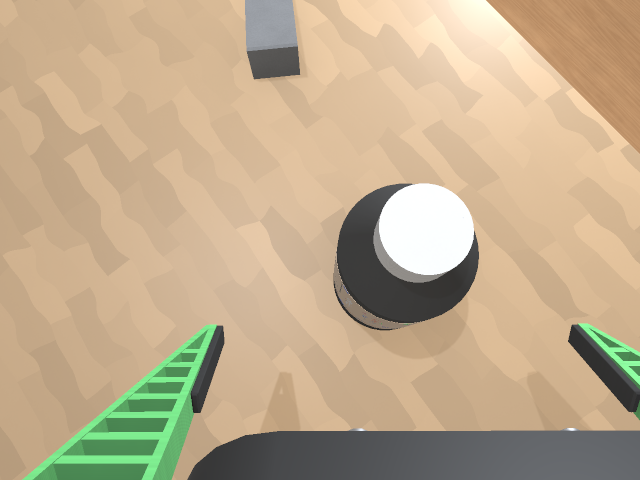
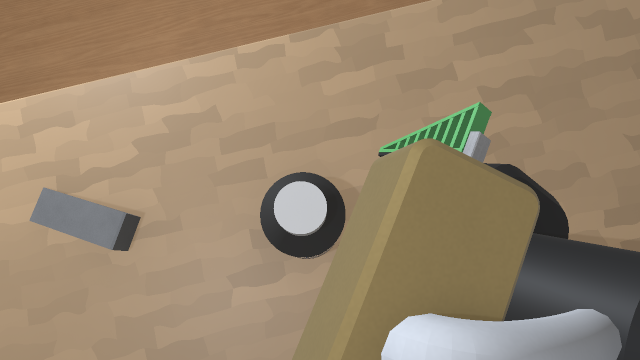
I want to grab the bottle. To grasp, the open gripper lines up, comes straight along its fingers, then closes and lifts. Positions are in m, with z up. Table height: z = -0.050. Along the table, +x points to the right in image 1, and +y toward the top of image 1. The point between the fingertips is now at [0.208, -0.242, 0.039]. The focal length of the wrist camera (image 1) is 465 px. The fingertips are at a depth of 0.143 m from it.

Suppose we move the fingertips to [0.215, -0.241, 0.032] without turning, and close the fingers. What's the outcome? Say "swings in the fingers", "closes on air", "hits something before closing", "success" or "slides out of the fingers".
closes on air

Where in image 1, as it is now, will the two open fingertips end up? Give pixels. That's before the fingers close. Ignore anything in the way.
[251, 331] and [579, 330]

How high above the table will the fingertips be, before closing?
0.082 m
